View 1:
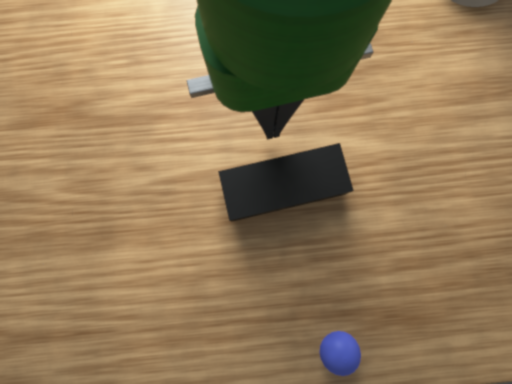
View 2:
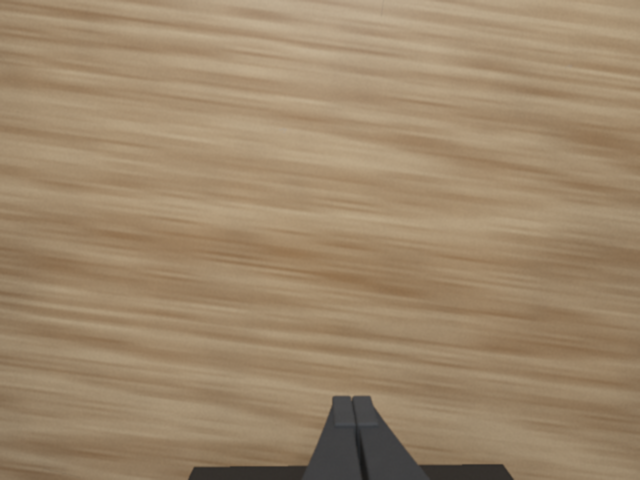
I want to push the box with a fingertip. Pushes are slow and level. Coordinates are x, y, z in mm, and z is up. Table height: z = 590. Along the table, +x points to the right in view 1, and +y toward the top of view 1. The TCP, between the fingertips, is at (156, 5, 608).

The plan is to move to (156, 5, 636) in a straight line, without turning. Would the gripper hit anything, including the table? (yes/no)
no
